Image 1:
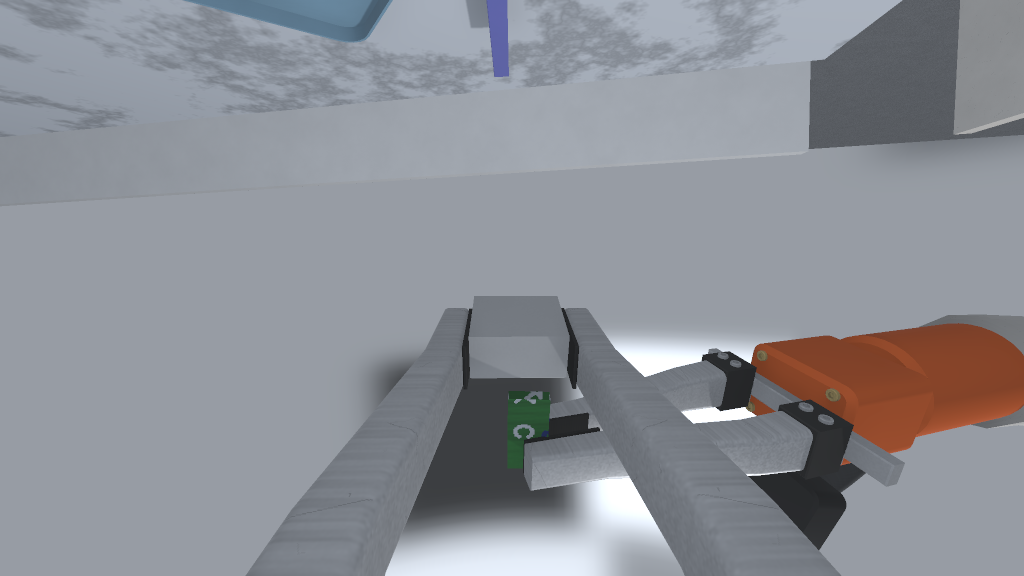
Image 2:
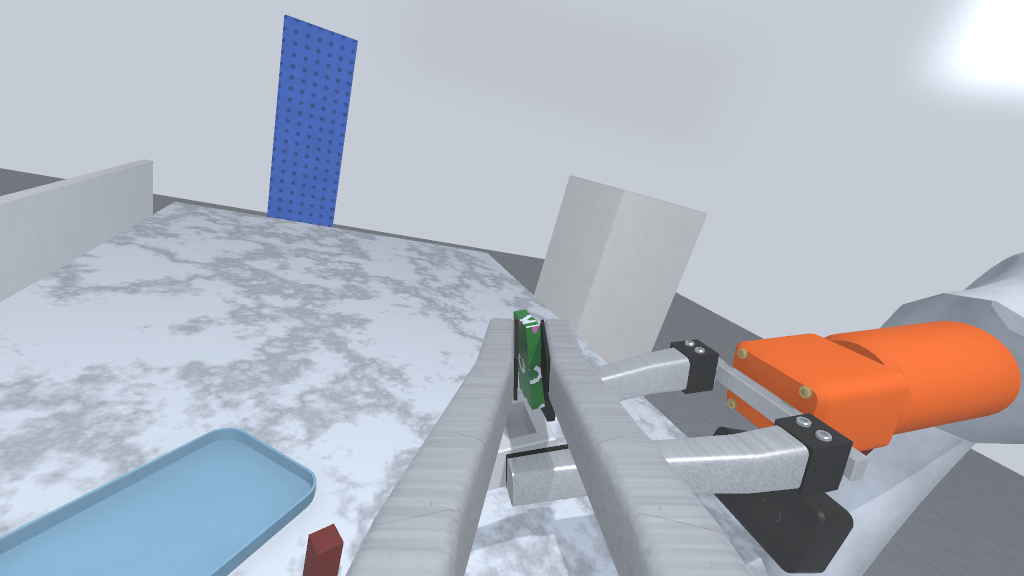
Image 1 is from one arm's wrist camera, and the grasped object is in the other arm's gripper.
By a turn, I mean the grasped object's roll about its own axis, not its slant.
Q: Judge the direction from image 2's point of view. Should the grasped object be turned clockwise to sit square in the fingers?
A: yes
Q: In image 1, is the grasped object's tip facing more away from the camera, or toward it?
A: toward
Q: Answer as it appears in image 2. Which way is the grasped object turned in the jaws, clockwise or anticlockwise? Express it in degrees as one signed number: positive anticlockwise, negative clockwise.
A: +17
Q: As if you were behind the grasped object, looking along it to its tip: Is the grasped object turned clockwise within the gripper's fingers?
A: no
